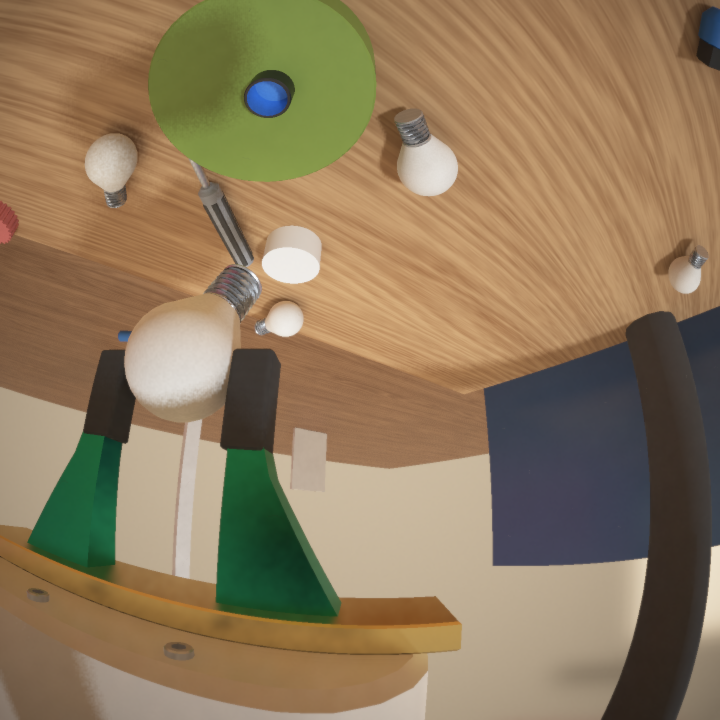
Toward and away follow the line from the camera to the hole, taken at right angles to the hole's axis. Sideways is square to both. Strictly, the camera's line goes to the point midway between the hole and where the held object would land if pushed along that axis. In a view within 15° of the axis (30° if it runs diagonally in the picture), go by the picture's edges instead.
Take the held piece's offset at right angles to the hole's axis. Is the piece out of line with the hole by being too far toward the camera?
No
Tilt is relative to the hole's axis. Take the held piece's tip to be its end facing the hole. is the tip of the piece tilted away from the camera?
yes
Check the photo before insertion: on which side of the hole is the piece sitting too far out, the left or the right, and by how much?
The right, 11.8 mm
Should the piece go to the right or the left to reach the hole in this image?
The left
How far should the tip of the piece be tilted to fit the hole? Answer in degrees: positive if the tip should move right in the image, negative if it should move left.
-21.2°
